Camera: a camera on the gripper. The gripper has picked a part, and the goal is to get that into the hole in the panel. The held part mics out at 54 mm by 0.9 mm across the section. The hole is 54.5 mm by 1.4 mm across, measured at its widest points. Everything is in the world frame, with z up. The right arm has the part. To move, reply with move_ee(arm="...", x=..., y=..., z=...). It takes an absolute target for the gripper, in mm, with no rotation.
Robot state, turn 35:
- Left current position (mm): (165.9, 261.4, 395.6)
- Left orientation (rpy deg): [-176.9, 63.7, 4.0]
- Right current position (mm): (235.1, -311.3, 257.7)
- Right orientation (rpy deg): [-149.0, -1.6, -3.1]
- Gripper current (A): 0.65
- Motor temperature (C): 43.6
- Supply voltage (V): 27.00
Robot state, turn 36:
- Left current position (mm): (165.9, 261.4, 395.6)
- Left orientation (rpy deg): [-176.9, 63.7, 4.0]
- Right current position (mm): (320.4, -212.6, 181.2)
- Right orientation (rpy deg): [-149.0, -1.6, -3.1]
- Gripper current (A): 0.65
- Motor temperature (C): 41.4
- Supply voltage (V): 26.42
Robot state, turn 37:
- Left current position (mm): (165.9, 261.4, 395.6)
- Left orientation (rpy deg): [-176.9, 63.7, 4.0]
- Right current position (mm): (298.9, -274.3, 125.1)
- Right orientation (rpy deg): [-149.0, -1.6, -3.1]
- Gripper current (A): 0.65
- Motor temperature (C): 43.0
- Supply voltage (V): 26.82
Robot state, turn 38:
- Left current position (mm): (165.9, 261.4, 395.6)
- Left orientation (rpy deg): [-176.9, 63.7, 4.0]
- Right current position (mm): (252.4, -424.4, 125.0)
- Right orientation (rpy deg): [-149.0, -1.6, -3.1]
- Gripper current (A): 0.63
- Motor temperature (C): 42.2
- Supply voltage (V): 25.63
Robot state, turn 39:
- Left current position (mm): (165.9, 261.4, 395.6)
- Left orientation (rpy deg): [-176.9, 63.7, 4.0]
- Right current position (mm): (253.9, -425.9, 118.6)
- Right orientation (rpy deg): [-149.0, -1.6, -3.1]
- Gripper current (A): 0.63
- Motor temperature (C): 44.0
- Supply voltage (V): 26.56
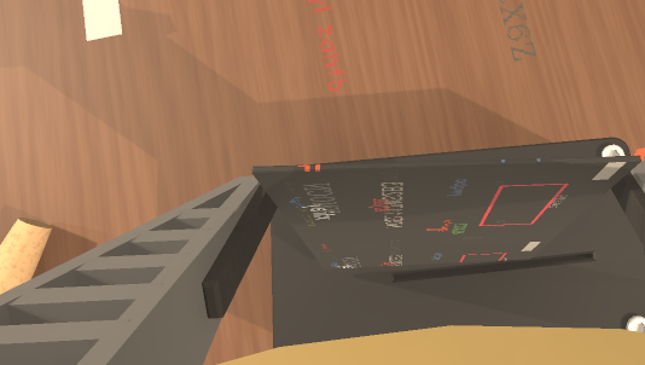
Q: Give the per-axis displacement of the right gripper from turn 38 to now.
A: (1.5, -1.5, -6.4)
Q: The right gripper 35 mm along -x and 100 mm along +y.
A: move_ee(arm="right", x=218.9, y=-325.9, z=118.6)
